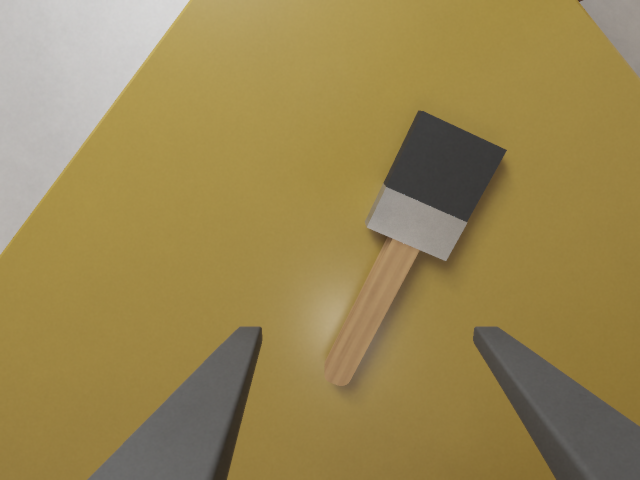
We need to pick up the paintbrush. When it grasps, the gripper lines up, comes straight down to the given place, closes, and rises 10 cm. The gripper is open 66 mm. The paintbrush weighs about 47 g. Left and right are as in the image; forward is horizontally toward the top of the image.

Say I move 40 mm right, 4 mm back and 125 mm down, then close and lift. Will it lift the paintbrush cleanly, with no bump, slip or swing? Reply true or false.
true

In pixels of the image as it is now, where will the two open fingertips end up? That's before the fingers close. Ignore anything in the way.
(358, 233) and (469, 232)

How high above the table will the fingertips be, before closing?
8 mm

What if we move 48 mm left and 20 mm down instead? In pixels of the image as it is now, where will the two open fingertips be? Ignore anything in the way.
(137, 305) and (320, 305)
